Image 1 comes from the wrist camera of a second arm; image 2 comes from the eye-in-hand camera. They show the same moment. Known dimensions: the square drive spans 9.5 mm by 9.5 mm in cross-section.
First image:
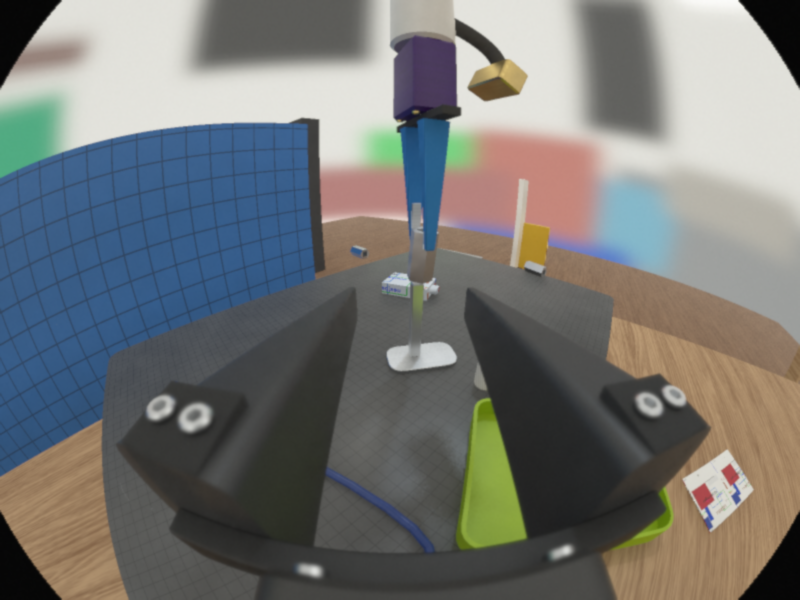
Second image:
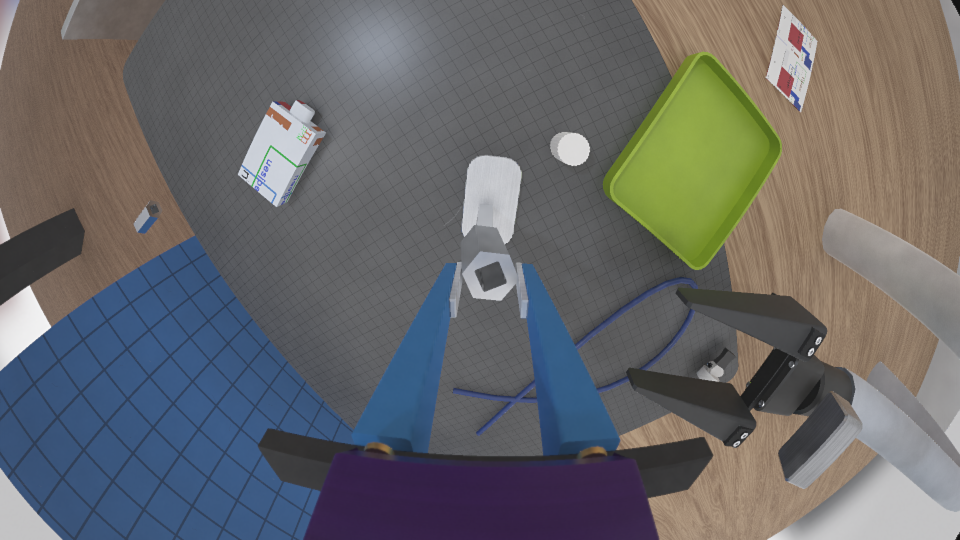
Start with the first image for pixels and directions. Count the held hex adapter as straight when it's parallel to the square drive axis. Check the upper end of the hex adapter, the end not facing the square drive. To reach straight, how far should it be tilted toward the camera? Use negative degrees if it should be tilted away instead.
-5°
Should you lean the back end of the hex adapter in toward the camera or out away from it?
away
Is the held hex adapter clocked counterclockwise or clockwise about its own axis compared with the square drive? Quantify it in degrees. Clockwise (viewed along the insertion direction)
counterclockwise, 28°
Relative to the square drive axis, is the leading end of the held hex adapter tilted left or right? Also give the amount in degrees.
left, 4°
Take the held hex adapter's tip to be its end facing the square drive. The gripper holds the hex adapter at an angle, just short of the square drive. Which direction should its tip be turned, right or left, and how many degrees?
Right, 4 degrees
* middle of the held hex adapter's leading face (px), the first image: (419, 278)
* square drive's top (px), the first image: (417, 282)
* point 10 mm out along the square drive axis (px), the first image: (417, 271)
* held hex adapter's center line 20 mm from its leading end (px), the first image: (422, 255)
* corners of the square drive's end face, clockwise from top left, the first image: (411, 281), (420, 280), (423, 284), (413, 284)
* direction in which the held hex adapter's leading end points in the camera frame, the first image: [-0.08, 0.86, 0.50]
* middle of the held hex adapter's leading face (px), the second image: (482, 244)
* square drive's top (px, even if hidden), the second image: (482, 245)
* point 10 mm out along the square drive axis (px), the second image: (481, 252)
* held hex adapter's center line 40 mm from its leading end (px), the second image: (490, 276)
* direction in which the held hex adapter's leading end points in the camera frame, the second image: [-0.06, -0.38, 0.92]
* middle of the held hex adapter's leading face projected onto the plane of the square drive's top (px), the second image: (482, 242)
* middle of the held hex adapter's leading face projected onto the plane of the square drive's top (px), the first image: (419, 282)
